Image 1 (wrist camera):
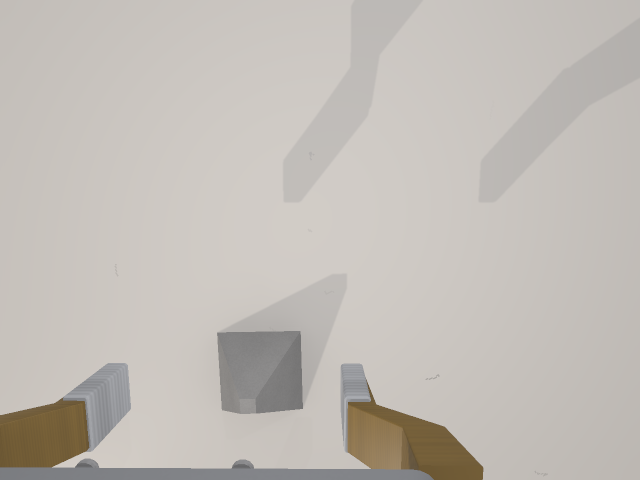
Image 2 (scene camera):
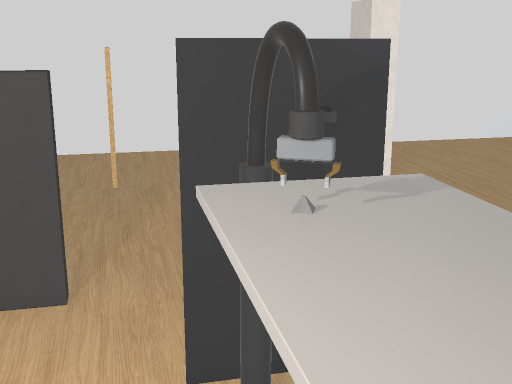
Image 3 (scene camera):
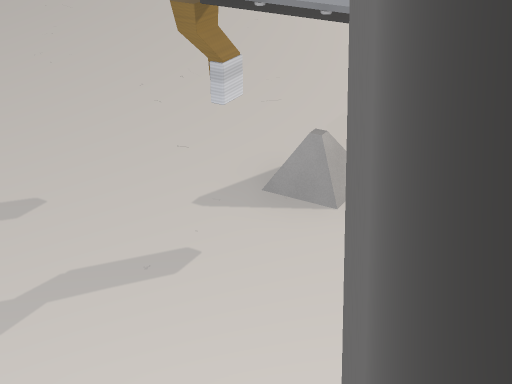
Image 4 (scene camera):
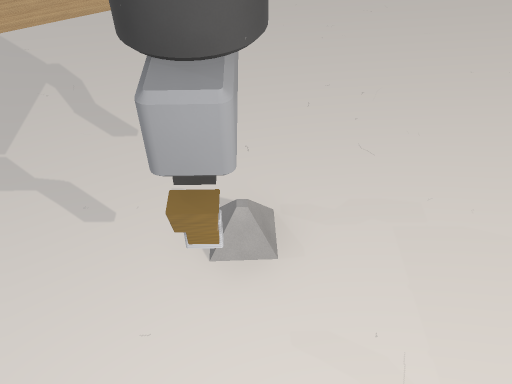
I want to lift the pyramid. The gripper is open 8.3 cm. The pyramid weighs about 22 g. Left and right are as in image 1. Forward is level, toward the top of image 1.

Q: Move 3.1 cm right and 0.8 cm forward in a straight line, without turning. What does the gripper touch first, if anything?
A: Nothing
